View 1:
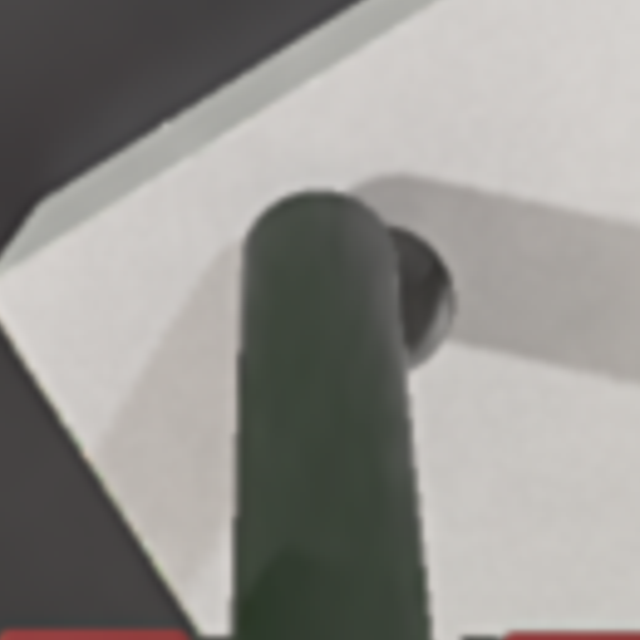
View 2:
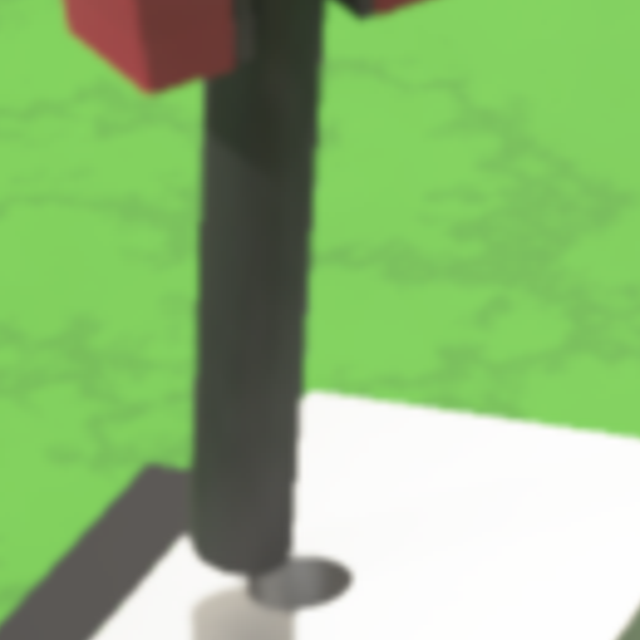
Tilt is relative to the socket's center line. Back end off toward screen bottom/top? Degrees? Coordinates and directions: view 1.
Toward screen bottom, 14°
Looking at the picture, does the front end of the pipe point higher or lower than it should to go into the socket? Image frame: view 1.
higher
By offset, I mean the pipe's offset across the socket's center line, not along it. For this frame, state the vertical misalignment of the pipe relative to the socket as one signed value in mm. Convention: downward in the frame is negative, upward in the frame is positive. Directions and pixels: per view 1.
+2.7 mm
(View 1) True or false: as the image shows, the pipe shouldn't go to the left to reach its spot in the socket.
True
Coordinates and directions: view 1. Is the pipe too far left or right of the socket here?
left
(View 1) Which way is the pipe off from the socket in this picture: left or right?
left
